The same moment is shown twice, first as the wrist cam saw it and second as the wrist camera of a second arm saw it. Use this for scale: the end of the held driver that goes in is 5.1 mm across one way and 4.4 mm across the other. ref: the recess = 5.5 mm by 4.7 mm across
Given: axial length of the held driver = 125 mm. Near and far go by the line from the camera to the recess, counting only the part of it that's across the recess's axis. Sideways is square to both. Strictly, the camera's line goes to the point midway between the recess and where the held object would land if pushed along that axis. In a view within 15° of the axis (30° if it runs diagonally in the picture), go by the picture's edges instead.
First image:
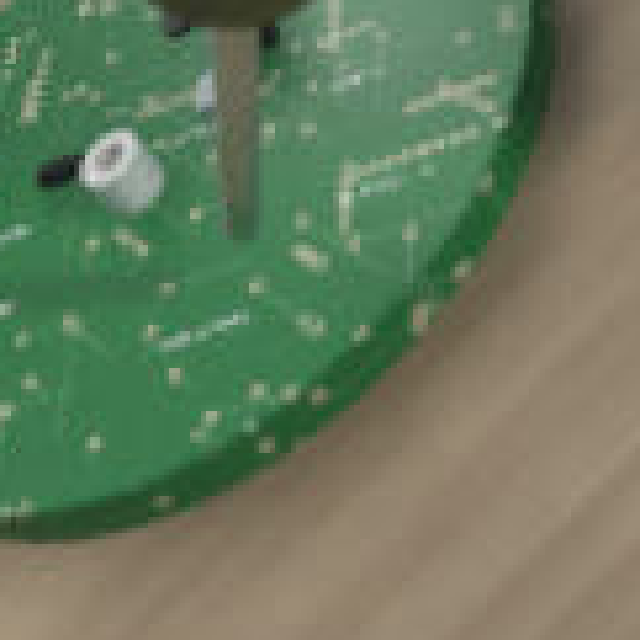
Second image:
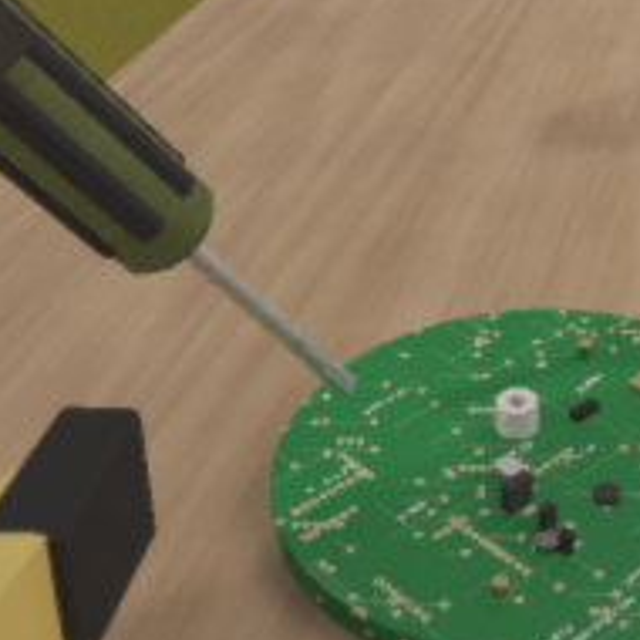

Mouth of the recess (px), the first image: [108, 157]
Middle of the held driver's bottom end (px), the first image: [240, 228]
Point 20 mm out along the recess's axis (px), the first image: [23, 66]
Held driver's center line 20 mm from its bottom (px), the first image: [237, 140]
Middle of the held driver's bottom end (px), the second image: [348, 387]
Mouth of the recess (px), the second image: [517, 400]
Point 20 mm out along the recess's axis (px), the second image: [515, 327]
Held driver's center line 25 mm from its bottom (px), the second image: [277, 324]
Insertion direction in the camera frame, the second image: [-0.02, 0.87, 0.49]
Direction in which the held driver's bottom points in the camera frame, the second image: [0.49, 0.61, 0.63]
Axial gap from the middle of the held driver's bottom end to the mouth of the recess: 4.4 mm
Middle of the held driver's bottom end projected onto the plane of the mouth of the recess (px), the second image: [350, 403]
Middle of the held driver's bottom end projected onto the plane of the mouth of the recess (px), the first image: [259, 249]
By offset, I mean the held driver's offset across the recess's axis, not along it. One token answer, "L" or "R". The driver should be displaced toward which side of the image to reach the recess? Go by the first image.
L
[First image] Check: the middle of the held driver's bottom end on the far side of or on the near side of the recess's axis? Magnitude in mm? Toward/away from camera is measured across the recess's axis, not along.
36.9 mm to the near side
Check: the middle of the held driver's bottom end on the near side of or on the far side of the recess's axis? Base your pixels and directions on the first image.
Near side
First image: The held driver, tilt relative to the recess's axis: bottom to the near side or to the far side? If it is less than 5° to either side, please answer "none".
Far side
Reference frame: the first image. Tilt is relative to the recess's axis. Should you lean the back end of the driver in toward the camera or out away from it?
away
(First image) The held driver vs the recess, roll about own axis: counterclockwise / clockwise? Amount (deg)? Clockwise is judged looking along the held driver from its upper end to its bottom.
Unclear from this view: probably between 23° clockwise and 13° counterclockwise. A closer look or another angle would help.
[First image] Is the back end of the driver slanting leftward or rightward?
It slants rightward.
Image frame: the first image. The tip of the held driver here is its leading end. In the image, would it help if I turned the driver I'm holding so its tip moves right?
Yes
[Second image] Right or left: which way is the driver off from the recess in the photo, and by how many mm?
Left, 37.3 mm
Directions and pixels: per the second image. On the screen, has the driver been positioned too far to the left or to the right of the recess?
It has been positioned too far to the left.
